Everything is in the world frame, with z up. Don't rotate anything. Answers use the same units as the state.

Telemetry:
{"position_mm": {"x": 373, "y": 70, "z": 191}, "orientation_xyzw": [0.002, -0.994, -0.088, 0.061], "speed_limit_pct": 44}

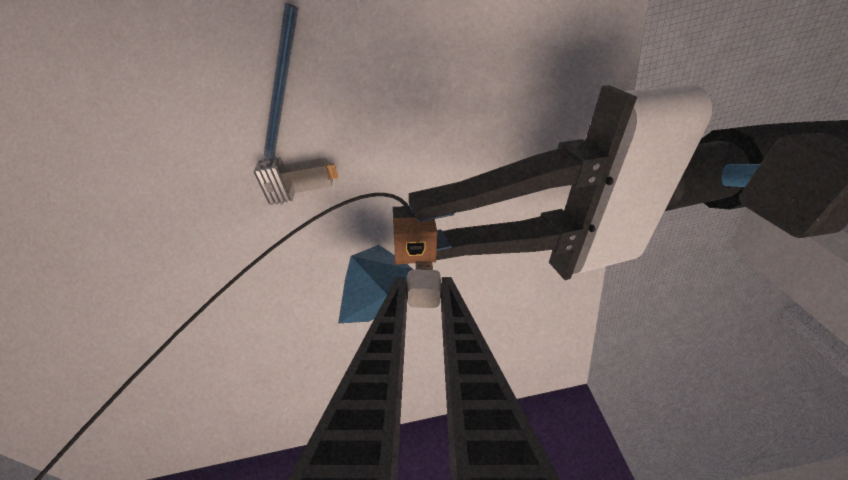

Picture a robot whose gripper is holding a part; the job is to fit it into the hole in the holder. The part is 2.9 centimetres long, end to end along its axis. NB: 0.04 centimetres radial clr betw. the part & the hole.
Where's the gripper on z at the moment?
191

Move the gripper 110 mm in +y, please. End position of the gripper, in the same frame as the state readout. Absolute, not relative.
{"x": 373, "y": 180, "z": 191}
